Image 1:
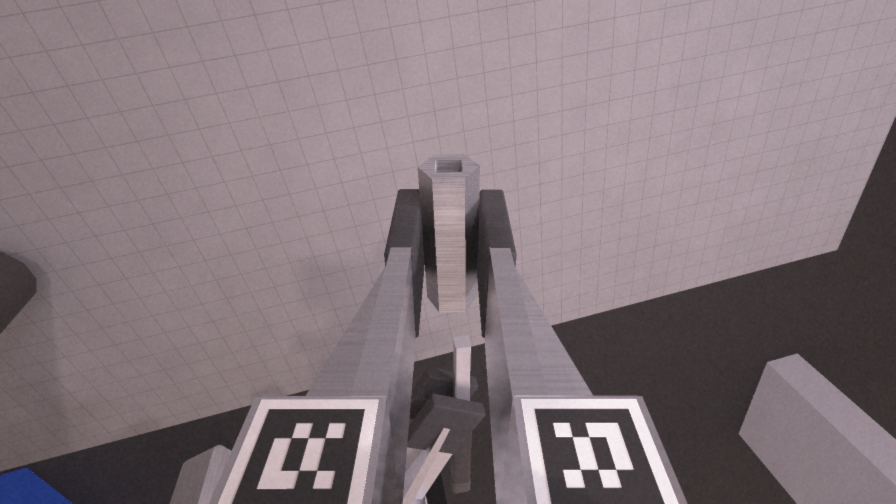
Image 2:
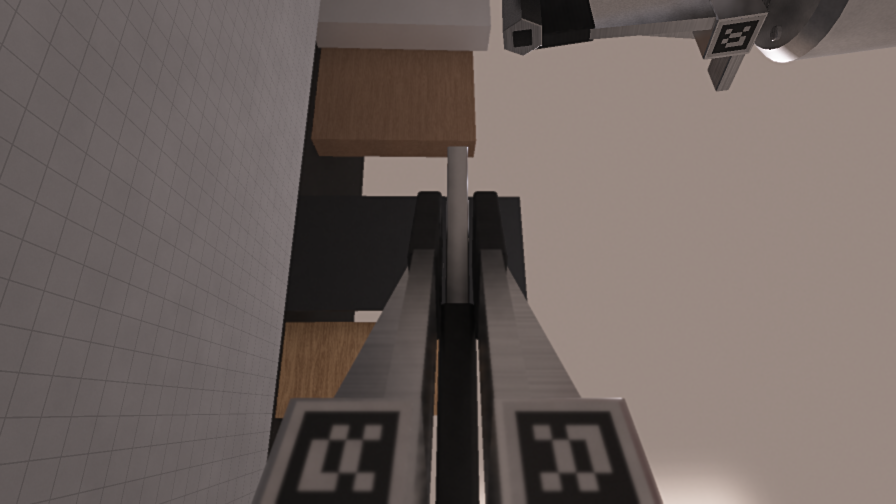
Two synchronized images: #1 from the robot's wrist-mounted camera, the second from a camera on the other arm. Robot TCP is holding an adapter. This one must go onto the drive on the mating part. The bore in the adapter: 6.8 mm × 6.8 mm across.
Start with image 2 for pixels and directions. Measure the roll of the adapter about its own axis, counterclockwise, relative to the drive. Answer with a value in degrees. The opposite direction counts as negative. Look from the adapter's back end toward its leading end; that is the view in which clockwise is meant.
-9
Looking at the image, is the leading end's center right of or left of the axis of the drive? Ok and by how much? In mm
Right, 23.6 mm
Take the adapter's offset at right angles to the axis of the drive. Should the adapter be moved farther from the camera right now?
Yes
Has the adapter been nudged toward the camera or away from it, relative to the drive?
Toward it
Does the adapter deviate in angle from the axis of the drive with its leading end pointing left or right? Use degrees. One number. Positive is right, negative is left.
-2
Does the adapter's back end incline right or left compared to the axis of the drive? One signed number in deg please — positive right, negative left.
2
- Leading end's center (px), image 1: [452, 297]
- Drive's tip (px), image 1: [462, 341]
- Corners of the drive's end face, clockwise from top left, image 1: [453, 337], [468, 335], [471, 346], [455, 348]
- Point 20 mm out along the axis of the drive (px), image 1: [462, 305]
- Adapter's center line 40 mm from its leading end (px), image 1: [449, 181]
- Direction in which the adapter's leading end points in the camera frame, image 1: [0.01, 0.80, 0.60]
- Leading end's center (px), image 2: [522, 38]
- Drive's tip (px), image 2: [457, 153]
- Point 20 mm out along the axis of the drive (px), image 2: [457, 107]
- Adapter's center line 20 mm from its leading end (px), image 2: [520, 1]
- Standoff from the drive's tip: 45.0 mm
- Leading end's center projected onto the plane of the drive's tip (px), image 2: [532, 136]
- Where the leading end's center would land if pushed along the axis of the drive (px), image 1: [452, 390]
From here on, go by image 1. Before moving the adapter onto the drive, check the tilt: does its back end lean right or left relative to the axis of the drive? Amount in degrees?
Left, 1°
